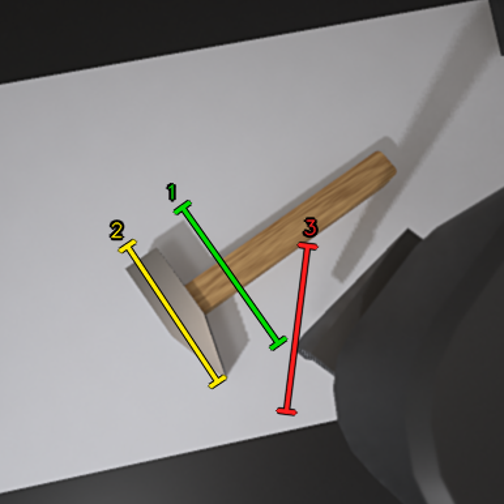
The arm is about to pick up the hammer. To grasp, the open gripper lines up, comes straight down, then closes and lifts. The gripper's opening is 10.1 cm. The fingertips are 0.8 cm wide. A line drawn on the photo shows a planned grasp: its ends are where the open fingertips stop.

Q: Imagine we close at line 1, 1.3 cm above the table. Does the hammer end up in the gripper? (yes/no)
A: yes
